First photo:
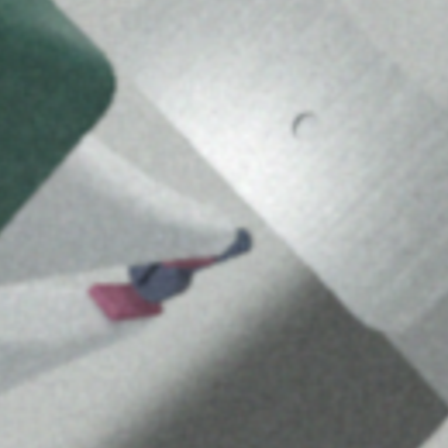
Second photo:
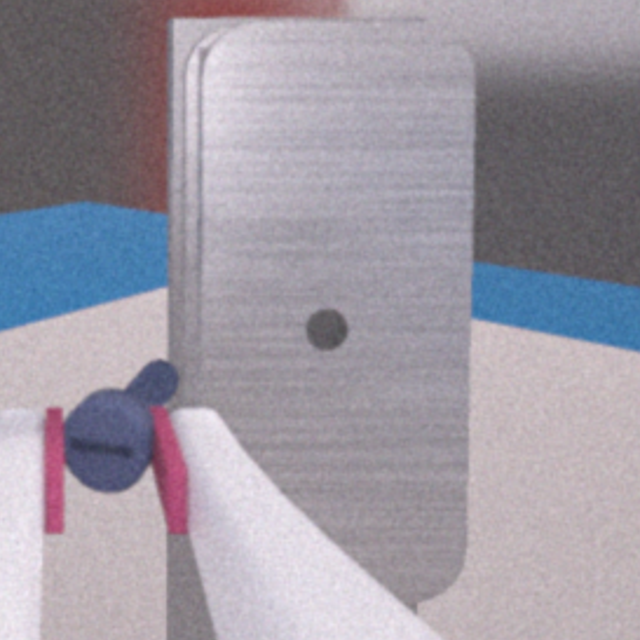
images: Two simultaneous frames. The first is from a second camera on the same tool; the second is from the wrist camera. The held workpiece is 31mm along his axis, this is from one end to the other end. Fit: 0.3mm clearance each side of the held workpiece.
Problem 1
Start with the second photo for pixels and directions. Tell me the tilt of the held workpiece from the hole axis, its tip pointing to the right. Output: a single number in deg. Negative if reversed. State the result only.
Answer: 19
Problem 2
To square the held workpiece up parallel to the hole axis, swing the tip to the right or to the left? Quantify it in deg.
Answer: 19 degrees left
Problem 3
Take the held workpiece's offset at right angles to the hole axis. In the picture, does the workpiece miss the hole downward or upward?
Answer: It misses downward in the picture.
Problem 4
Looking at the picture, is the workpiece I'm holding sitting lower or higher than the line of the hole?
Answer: lower
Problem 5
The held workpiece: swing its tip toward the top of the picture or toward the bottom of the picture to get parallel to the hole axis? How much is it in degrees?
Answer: 3 degrees up
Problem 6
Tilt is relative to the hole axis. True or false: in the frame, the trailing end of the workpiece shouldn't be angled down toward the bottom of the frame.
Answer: False
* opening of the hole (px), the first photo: (307, 127)
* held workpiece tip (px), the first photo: (242, 240)
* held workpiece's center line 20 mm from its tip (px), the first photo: (186, 260)
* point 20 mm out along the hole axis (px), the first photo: (286, 113)
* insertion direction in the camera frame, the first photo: [0.34, -0.03, 0.94]
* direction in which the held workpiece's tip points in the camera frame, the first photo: [0.58, -0.22, 0.78]
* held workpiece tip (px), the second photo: (160, 377)
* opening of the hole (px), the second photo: (326, 329)
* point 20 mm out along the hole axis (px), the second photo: (371, 374)
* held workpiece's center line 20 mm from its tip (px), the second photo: (126, 418)
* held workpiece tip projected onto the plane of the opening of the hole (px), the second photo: (160, 375)
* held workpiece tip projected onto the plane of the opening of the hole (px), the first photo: (243, 240)
